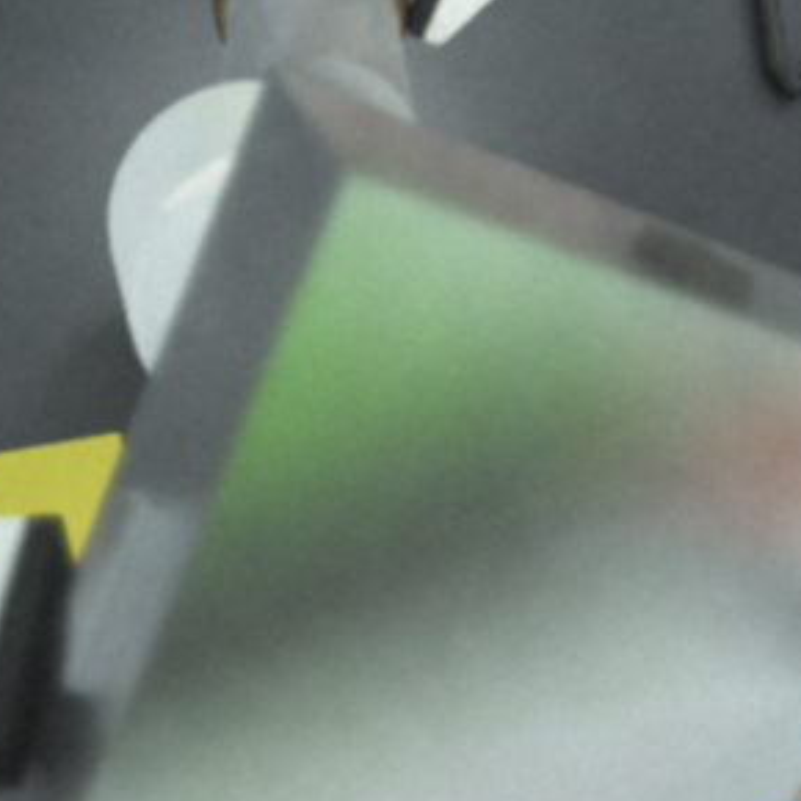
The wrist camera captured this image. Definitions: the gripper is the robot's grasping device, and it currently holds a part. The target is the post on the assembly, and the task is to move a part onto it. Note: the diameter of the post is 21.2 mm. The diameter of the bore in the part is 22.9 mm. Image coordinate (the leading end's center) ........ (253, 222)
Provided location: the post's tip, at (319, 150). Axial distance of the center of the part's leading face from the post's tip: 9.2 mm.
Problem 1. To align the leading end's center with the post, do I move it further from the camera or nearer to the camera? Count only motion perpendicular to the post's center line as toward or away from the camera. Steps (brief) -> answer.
Leading end at (253, 222), post at (319, 150)
Gap along the axis ≈ 9.2 mm
Pushed straight on, it lands at (254, 178)
Its miss has a component of 27.8 px further from the camera
Scale that way ≈ 8.45 px/mm
Offset = 27.8 / 8.45 = 3.3 mm
Answer: Nearer

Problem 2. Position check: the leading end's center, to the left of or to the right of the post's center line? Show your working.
Leading end at (253, 222), post at (319, 150)
Gap along the axis ≈ 9.2 mm
Pushed straight on, it lands at (254, 178)
Its miss has a component of 65.9 px to the left
Scale that way ≈ 9.44 px/mm
Offset = 65.9 / 9.44 = 7.0 mm
Answer: Left

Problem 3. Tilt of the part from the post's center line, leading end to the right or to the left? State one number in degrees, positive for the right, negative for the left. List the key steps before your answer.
Leading end at (253, 222)
50 mm back along its center line: (368, 450)
If it were straight, that would be at (247, 560)
The difference has a component of 122.1 px to the right
At about 13.49 px/mm, that's 122.1 / 13.49 = 9.1 mm
Its tail end leans asin(9.1 / 50) = 10° that way, so its leading end points to the left
Answer: -10

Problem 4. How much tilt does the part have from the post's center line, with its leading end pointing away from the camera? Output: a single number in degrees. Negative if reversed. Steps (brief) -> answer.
Leading end at (253, 222)
50 mm back along its center line: (368, 450)
If it were straight, that would be at (247, 560)
The difference has a component of 91.6 px nearer to the camera
At about 10.02 px/mm, that's 91.6 / 10.02 = 9.1 mm
Its tail end leans asin(9.1 / 50) = 10° that way, so its leading end points further from the camera
Answer: 10

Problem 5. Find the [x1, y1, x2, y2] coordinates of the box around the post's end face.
[219, 56, 418, 237]

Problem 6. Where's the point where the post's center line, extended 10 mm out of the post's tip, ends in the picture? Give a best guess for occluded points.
(322, 197)

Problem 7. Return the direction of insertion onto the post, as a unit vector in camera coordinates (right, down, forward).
[-0.11, -0.65, 0.75]

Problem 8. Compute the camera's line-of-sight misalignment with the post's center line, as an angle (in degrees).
28°

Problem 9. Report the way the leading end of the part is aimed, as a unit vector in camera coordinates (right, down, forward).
[-0.30, -0.48, 0.82]
